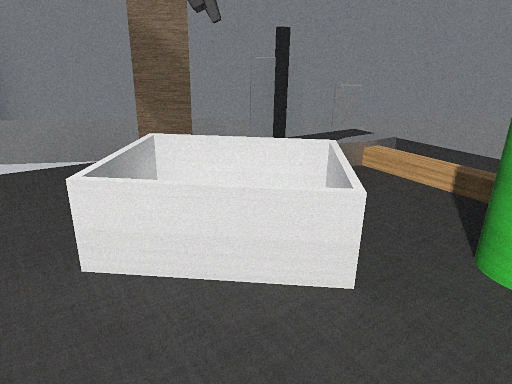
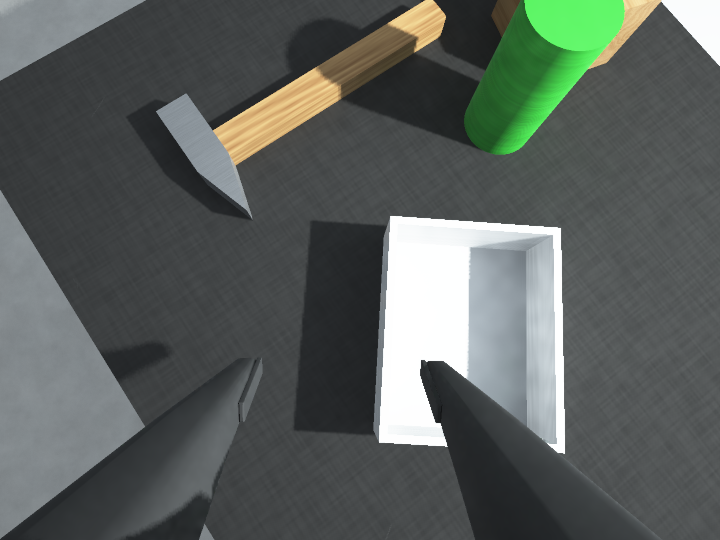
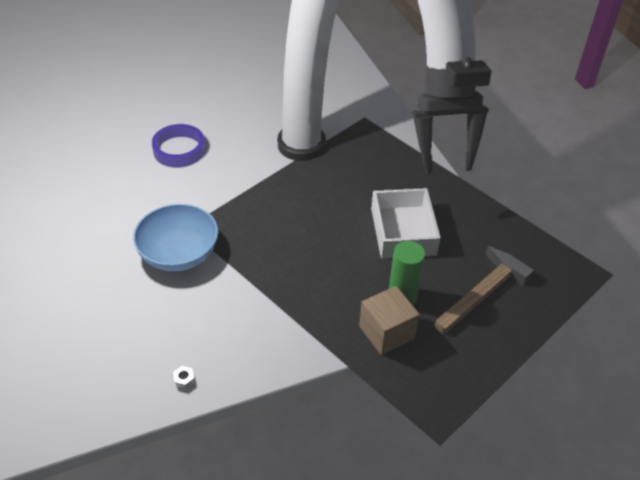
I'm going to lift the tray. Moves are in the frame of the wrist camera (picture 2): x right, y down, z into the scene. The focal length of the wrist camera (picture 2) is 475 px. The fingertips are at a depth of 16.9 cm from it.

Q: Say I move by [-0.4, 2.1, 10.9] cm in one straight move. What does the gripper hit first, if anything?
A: The tray

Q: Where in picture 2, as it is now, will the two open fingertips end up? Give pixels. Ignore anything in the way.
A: [293, 363] and [389, 364]

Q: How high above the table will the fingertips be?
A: -0.1 cm
